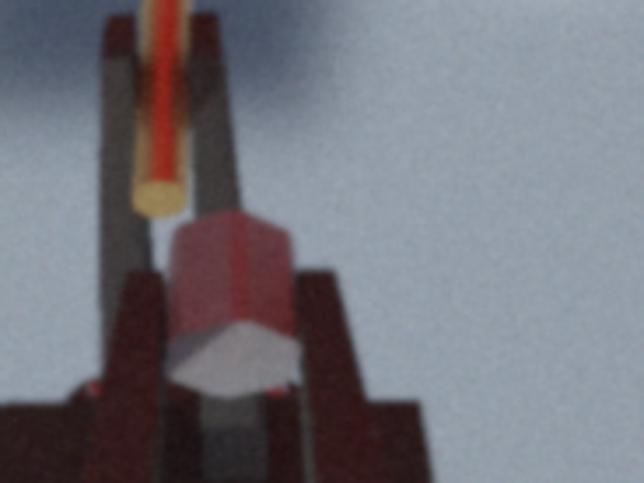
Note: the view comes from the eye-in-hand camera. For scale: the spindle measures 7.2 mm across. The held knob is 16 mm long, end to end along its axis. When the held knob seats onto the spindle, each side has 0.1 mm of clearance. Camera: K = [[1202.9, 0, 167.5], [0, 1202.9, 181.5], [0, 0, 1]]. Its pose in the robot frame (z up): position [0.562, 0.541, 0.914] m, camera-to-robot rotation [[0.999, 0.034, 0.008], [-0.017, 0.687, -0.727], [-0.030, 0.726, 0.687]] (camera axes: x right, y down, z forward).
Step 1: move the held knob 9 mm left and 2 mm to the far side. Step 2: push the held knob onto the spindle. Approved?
Yes. It's already straight, so go ahead.

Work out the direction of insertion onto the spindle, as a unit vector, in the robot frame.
[0.00, -1.00, -0.08]

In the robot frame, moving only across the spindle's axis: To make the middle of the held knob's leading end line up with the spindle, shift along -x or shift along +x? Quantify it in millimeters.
9 mm -x

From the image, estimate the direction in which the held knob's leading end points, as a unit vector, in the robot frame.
[0.00, -0.99, -0.11]

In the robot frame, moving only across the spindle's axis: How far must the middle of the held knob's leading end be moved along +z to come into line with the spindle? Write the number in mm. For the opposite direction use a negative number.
3

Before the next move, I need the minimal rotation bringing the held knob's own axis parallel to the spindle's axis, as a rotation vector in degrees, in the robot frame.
[-2, 0, 0]

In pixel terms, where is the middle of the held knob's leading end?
(229, 249)

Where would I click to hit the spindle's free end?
(160, 200)

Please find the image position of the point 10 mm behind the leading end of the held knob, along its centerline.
(230, 318)

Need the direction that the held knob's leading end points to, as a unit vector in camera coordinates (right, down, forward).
[0.02, -0.76, 0.64]

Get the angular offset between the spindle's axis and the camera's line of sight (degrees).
49

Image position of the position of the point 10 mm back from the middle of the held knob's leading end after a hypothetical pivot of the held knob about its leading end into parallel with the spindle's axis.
(230, 316)

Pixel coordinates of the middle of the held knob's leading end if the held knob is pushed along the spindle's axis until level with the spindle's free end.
(228, 188)
